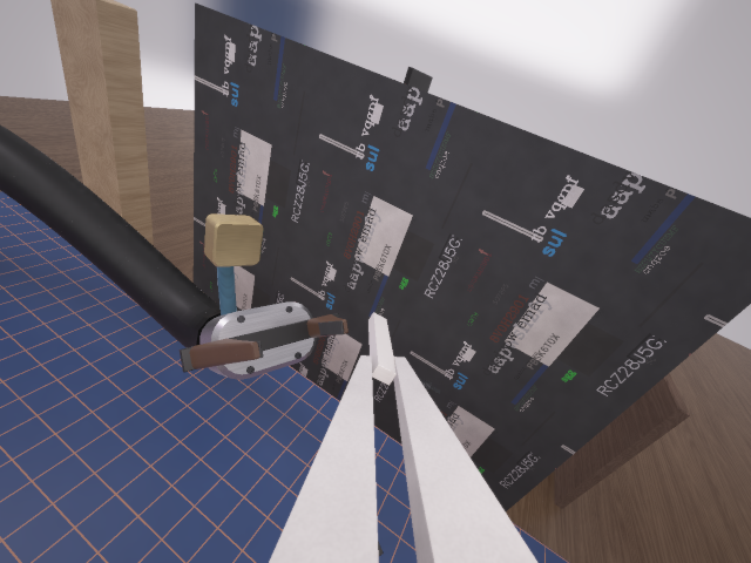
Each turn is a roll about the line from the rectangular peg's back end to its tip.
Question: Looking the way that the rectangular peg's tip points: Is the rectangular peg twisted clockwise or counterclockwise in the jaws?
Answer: clockwise
